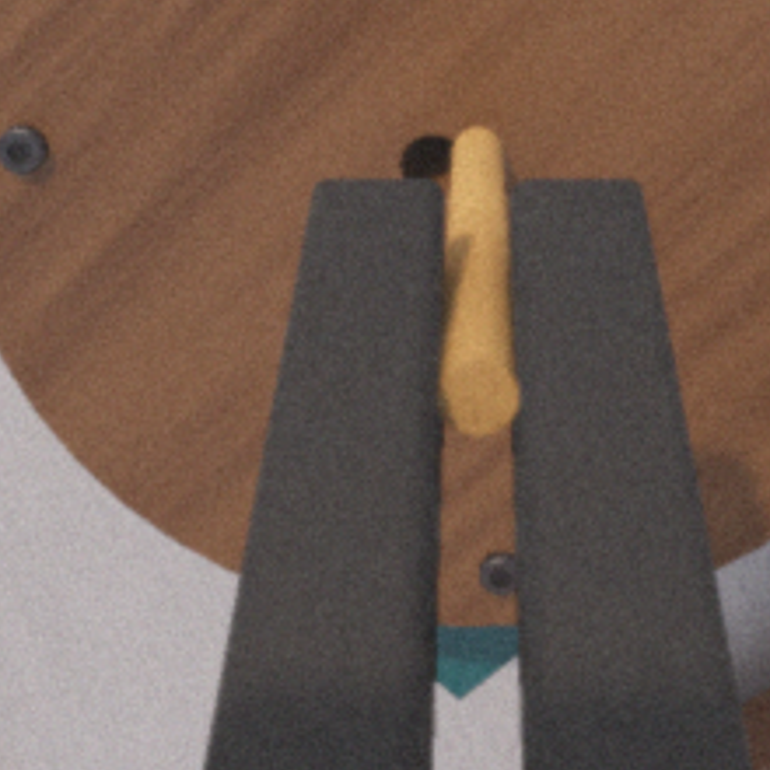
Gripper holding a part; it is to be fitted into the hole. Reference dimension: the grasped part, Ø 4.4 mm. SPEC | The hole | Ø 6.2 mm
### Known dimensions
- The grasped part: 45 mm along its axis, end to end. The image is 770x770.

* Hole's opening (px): [432, 165]
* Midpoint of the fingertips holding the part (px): [477, 268]
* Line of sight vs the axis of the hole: 22.9°
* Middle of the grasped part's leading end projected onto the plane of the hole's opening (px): [477, 142]

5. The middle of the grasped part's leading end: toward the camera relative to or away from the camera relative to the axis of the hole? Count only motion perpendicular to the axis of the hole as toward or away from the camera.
Toward

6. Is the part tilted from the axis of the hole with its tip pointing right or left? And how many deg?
Right, 1.0°

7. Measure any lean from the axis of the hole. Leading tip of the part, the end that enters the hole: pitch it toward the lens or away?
Toward the lens

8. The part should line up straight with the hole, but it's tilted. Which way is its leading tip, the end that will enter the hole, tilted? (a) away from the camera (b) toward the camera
a
